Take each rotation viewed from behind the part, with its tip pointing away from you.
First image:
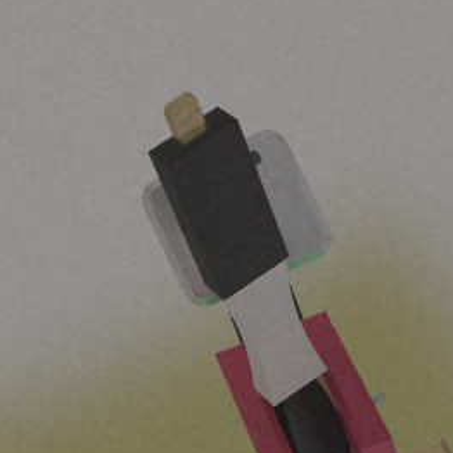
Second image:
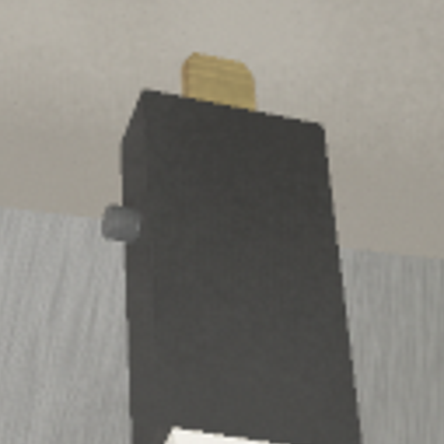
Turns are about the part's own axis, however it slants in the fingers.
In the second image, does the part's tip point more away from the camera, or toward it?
Away
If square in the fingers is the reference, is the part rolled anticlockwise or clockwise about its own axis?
Clockwise
